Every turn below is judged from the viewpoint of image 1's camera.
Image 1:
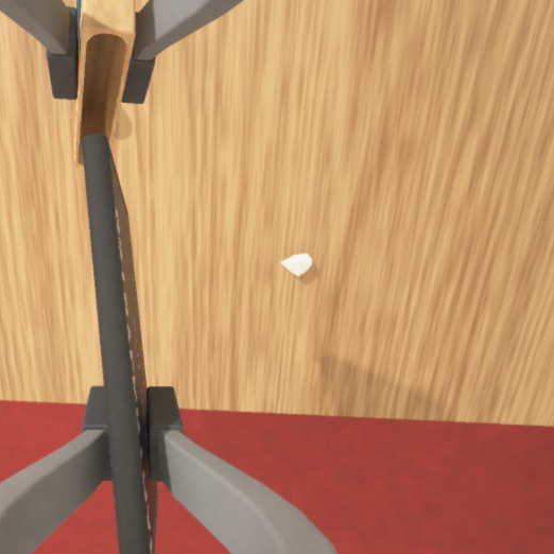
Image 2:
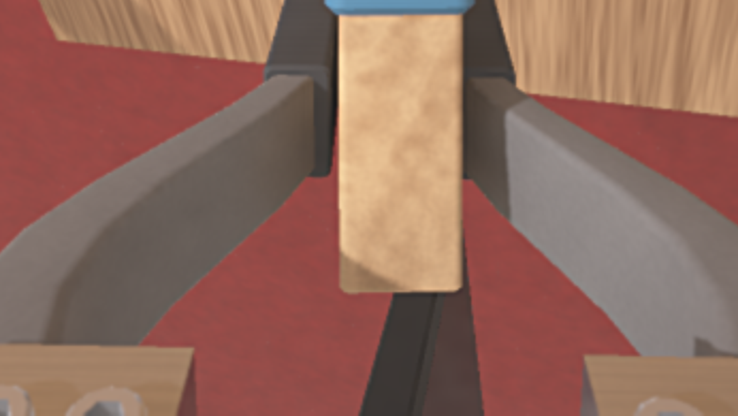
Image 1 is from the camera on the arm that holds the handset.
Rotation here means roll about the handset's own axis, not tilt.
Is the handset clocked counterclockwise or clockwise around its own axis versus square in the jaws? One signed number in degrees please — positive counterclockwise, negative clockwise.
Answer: 5
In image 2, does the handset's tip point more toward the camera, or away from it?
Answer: toward
